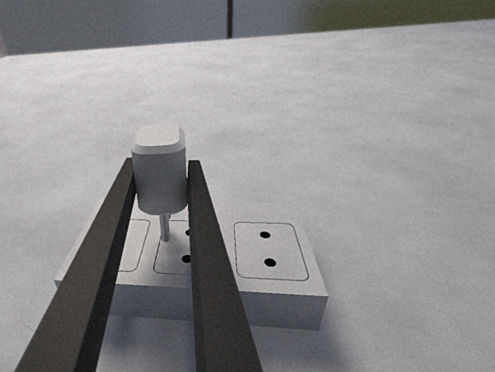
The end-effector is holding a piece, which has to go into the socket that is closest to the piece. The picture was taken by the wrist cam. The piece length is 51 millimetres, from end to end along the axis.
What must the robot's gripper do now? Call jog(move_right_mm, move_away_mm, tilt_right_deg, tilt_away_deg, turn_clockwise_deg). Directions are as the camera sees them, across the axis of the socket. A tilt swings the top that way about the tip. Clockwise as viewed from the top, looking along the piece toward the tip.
jog(10.7, -6.2, -1, -4, 7)

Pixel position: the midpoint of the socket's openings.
(188, 245)

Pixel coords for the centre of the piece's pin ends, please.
(166, 228)

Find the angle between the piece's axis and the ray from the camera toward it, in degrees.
54

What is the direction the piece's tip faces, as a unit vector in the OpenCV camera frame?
[0.06, 0.90, 0.44]

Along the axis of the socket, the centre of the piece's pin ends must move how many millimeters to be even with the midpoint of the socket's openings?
7 mm

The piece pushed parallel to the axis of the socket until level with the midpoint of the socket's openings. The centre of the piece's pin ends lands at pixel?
(167, 238)
